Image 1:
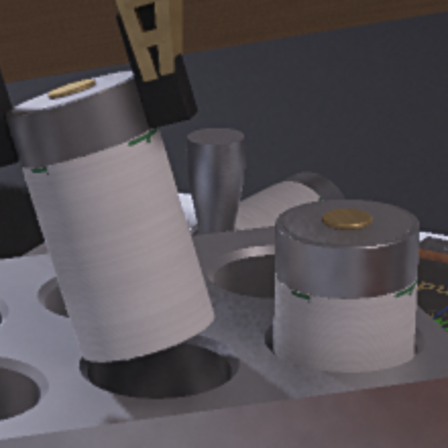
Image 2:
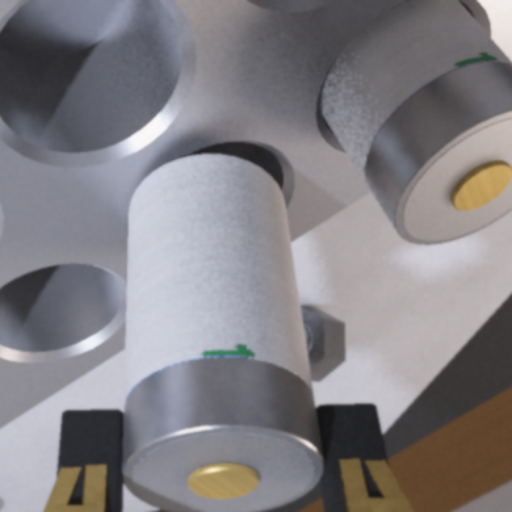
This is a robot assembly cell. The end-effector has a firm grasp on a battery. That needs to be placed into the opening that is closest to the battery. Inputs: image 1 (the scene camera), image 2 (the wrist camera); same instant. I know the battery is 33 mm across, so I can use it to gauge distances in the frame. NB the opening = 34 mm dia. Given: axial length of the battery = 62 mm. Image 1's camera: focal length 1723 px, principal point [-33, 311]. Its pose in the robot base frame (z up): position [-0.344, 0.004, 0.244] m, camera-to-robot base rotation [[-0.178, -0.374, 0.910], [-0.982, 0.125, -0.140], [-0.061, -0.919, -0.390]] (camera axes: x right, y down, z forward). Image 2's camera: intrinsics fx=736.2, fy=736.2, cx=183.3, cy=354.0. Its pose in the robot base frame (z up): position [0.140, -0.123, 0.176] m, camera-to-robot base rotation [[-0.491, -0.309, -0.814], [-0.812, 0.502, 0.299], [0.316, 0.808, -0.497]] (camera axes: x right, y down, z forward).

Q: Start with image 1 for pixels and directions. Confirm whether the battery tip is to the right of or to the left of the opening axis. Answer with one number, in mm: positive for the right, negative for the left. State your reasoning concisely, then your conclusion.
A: Tip at [147, 336], opening at [158, 363]
Gap along the axis ≈ 4.8 mm
Pushed straight in, it lands at [148, 354]
Its miss has a component of 10.2 px to the left
Scale that way ≈ 4.23 px/mm
Offset = 10.2 / 4.23 = 2.4 mm
=> -2.4
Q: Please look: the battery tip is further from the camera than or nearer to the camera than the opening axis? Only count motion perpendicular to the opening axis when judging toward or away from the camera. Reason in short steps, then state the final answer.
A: Image 1: tip at [147, 336], opening at [158, 363]
Image 2: tip at [206, 215], opening at [215, 208]
Let g be the gap along the axis, d the offset away from image 1's camera, and s the offset to the right in image 1
s ≈ -2.4 mm
In image 1 it looks 6.6 mm out along the axis: 0.91 g + 0.42 d = 6.6
In image 2 it looks 0.4 mm out along the axis: 0.78 g - 0.63 d + 0.04 s = 0.4
Solving: g = 4.8 mm, d = 5.2 mm
=> further
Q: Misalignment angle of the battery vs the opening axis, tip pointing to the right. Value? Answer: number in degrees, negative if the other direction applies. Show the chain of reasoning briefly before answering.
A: Tip at [147, 336]
50 mm back along its center line: [86, 137]
If it were straight, that would be at [143, 135]
The difference has a component of 57.5 px to the left
At about 4.37 px/mm, that's 57.5 / 4.37 = 13.2 mm
Its rear end leans asin(13.2 / 50) = 15° that way, so its tip points to the right
=> 15
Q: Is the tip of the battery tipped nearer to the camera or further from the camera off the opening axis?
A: nearer
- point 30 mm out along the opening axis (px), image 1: [156, 245]
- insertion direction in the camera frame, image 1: [0.06, 0.92, 0.39]
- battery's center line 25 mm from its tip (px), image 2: [212, 307]
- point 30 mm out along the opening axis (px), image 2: [265, 315]
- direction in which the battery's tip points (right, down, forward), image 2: [-0.02, -0.81, 0.58]
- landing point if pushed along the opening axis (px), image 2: [199, 199]
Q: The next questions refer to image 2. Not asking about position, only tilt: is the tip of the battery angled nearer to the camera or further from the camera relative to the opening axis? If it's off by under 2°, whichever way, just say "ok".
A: further
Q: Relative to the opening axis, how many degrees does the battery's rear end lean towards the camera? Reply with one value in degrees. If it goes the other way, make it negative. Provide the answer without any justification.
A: 9
